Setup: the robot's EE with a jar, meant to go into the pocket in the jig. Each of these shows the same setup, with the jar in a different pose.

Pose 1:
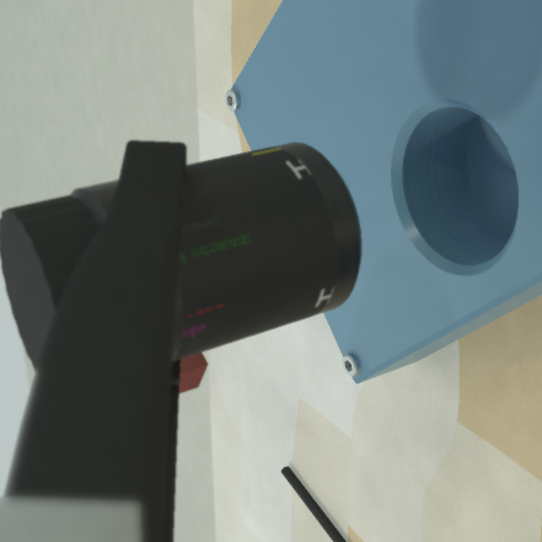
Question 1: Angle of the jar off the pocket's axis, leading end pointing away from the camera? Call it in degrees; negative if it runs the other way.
0
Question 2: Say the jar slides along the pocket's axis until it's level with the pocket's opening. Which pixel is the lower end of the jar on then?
(449, 189)
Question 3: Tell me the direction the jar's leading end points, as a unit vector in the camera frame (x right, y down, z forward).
[0.87, -0.26, 0.42]

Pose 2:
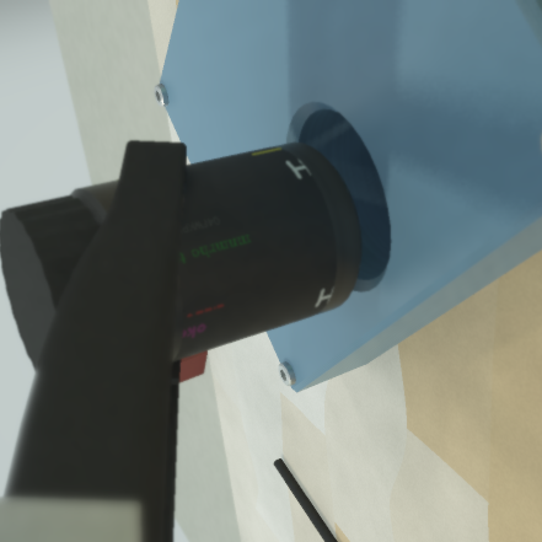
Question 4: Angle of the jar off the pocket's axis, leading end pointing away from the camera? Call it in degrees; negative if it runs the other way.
8
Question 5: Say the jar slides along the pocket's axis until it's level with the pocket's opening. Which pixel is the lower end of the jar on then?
(333, 219)
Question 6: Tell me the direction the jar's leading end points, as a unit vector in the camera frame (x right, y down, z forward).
[0.87, -0.26, 0.42]

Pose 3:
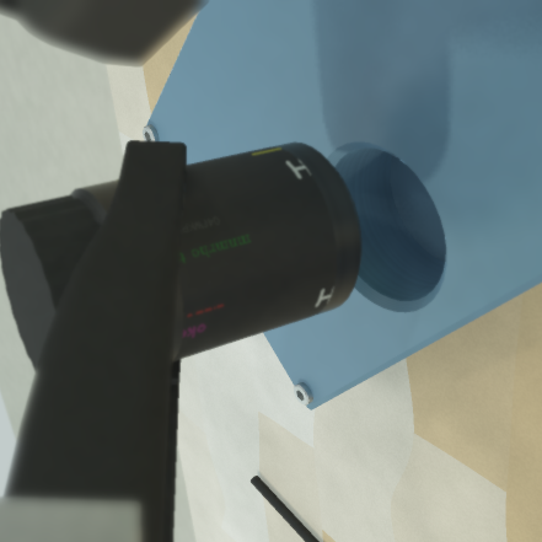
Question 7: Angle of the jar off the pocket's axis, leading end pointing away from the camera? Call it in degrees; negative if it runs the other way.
-2
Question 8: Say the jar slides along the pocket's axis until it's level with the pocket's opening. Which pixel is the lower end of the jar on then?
(378, 196)
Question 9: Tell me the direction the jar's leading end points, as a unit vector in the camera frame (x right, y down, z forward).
[0.87, -0.26, 0.42]

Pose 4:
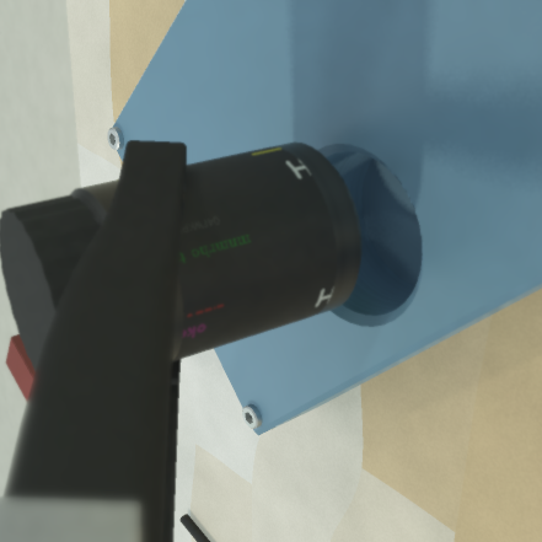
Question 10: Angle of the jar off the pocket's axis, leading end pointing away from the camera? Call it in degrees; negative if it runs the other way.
-8
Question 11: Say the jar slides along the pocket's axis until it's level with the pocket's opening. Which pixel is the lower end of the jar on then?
(347, 215)
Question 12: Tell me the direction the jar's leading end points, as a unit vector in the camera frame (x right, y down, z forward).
[0.87, -0.26, 0.42]
